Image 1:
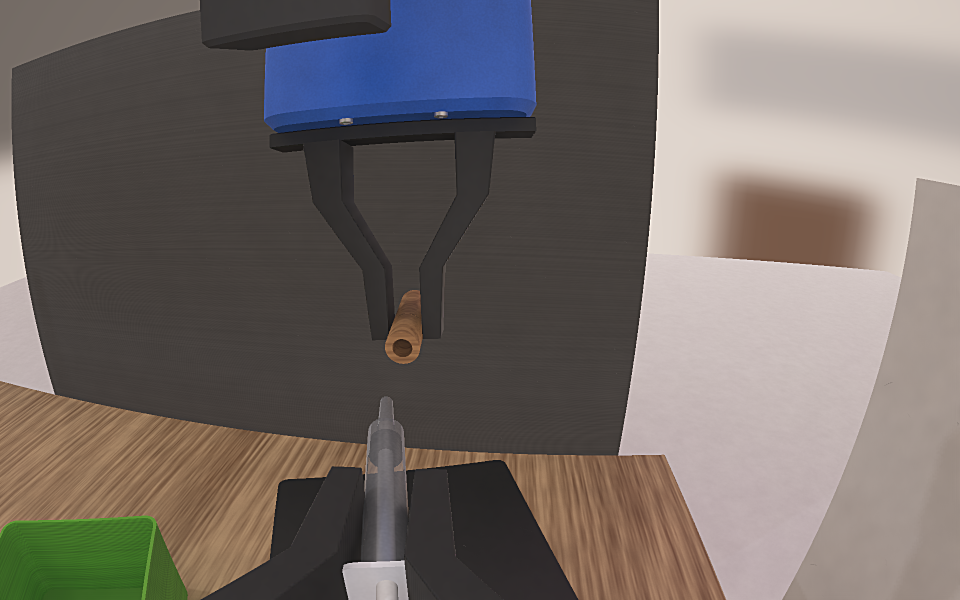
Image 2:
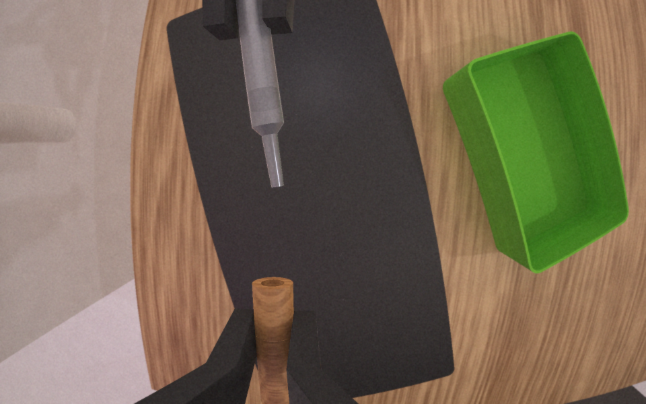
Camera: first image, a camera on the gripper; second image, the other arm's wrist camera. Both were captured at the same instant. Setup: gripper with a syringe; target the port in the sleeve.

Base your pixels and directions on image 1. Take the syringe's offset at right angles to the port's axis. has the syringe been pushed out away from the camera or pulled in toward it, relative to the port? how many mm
pushed out away from the camera, 4.4 mm

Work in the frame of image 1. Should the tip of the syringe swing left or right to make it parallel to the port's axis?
right

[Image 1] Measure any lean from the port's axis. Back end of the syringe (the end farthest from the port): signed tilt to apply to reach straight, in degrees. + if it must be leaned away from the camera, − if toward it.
7°

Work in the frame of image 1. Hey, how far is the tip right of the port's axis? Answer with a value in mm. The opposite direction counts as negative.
-0.1

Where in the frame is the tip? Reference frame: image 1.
[386, 402]

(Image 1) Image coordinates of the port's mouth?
[402, 348]

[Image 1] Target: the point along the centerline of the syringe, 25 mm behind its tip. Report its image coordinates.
[385, 444]

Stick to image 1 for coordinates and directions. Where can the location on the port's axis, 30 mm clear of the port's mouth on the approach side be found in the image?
[390, 391]

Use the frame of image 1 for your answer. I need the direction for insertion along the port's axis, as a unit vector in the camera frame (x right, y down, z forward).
[-0.01, -0.36, 0.93]

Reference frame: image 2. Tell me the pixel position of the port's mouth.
[272, 282]

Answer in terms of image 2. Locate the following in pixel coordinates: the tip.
[277, 186]

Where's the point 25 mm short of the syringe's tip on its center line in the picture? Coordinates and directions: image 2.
[265, 107]

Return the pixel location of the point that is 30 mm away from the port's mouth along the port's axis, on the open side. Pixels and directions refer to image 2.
[270, 186]

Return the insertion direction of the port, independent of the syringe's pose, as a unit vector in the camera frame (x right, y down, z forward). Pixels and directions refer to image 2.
[0.00, 1.00, 0.07]

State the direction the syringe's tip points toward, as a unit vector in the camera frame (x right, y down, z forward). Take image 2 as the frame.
[0.15, 0.98, 0.15]

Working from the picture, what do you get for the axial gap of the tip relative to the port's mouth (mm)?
29.8

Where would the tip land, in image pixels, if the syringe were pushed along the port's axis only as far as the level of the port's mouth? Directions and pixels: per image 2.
[279, 279]

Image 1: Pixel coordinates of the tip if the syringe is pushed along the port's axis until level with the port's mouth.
[399, 358]

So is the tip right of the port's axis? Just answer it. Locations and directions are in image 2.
yes

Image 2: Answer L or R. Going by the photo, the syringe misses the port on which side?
R
